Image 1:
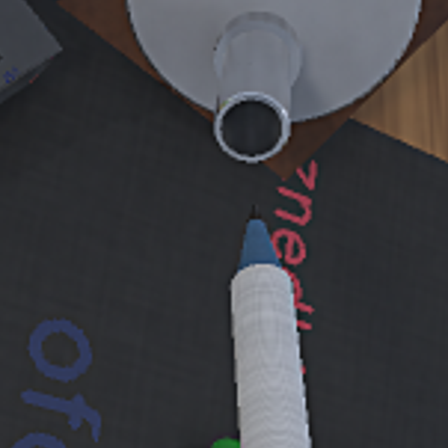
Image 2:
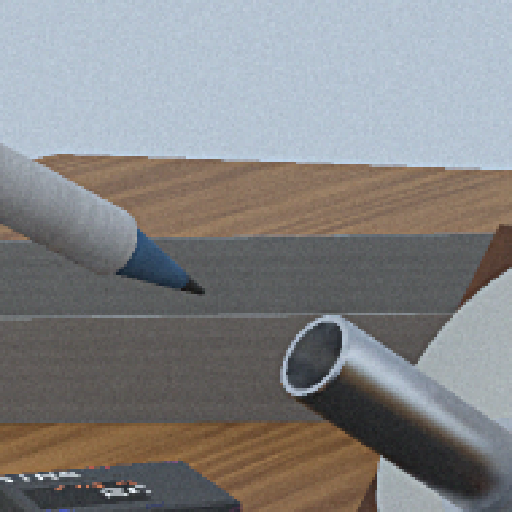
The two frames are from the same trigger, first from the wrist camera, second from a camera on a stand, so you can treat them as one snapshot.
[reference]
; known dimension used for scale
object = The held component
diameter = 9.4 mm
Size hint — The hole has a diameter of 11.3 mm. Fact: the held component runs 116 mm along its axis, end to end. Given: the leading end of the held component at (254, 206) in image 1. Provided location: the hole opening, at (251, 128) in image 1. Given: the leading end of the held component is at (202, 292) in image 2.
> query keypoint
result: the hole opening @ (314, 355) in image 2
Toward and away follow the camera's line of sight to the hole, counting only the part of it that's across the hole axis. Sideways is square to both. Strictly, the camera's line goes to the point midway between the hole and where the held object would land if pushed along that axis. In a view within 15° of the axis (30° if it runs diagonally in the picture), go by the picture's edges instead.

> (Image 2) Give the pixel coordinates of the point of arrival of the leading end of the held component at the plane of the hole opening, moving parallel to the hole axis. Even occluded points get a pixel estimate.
(322, 372)
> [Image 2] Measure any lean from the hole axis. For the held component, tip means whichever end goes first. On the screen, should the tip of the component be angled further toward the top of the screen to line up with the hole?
No
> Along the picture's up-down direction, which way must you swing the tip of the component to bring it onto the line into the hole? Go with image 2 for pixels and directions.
Downward
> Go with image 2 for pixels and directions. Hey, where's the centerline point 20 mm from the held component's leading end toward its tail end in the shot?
(112, 243)
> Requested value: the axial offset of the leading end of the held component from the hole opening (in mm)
25.0
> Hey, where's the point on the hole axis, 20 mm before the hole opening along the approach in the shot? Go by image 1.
(247, 172)
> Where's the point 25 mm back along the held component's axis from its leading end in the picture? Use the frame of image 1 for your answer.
(263, 307)
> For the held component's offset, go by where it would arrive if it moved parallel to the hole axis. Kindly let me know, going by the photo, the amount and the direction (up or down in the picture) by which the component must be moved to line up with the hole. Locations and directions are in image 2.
Up, 1.4 mm
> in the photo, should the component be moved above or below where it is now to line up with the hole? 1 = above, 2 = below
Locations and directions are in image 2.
1
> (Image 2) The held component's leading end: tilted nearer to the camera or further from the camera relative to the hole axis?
Further
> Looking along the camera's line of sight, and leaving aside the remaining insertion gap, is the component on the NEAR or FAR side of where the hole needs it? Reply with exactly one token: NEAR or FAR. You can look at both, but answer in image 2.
NEAR
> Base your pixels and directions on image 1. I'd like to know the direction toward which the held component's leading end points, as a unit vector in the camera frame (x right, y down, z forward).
[-0.08, -0.79, 0.61]
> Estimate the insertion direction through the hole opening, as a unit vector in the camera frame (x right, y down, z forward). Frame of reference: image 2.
[0.71, 0.44, 0.55]
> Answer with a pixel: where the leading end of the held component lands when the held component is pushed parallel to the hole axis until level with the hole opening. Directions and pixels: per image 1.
(258, 149)
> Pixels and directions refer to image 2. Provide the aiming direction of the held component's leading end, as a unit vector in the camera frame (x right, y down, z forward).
[0.63, 0.29, 0.72]
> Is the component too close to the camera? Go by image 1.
No.
